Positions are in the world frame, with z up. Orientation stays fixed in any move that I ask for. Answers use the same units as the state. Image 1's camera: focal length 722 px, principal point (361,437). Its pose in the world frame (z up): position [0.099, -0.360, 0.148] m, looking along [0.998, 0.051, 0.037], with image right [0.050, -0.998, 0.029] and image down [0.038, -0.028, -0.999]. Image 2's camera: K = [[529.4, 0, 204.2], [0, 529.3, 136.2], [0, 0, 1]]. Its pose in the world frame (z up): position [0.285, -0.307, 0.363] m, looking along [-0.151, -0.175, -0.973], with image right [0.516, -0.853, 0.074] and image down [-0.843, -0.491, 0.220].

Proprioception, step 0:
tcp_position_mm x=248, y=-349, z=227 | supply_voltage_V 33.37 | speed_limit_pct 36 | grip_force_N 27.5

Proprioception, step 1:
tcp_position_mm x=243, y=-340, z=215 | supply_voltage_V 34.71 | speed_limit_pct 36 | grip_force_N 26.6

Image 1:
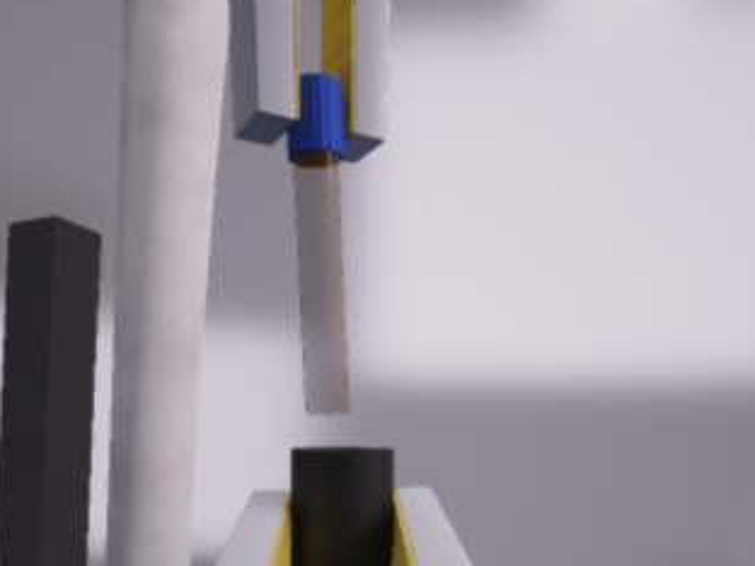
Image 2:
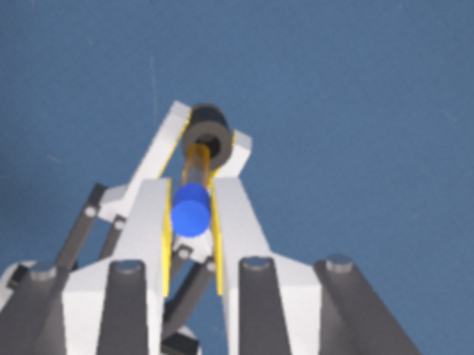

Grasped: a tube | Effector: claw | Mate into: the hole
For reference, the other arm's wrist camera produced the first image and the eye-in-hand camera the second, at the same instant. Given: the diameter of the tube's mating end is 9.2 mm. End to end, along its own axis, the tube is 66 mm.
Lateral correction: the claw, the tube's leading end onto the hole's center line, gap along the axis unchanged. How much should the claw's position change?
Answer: x=3, y=-3, z=0
